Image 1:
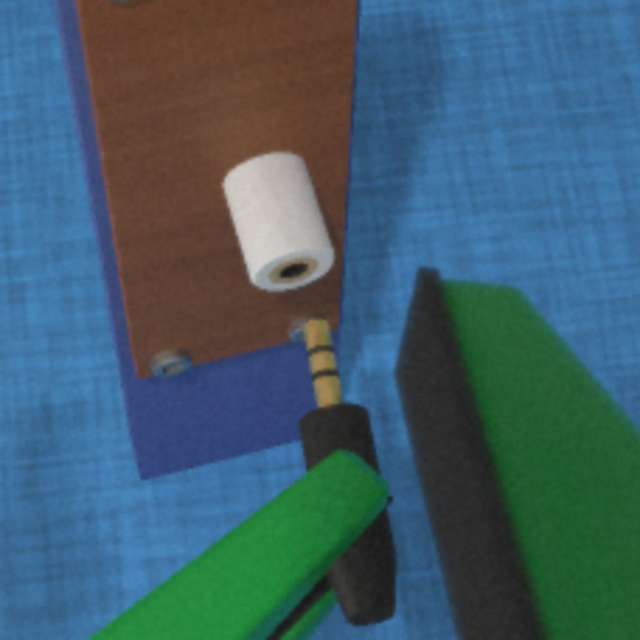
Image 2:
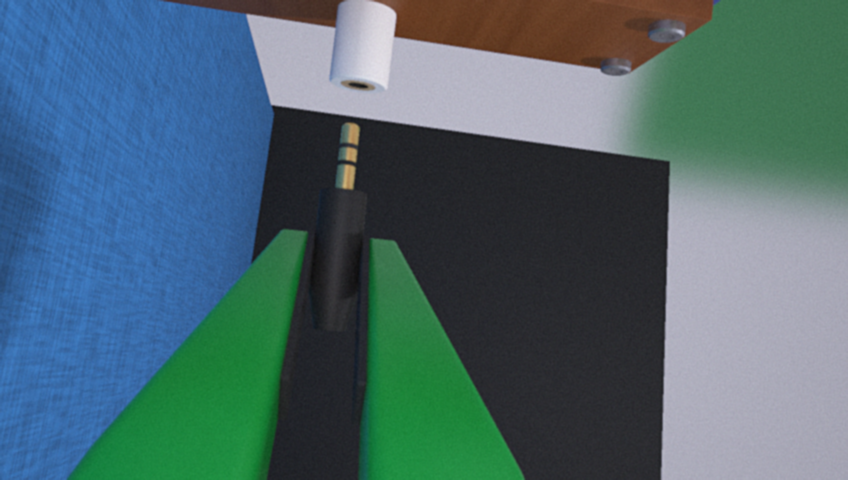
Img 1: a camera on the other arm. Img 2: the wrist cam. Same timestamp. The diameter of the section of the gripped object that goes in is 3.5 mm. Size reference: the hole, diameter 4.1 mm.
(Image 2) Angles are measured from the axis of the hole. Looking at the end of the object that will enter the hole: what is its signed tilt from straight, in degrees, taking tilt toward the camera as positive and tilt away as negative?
-6°

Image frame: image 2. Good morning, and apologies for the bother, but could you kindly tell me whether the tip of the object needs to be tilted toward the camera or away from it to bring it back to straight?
Toward

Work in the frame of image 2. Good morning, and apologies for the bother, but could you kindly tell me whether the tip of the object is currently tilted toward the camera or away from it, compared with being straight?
Away

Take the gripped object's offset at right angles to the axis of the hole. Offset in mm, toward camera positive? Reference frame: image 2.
-0.7 mm
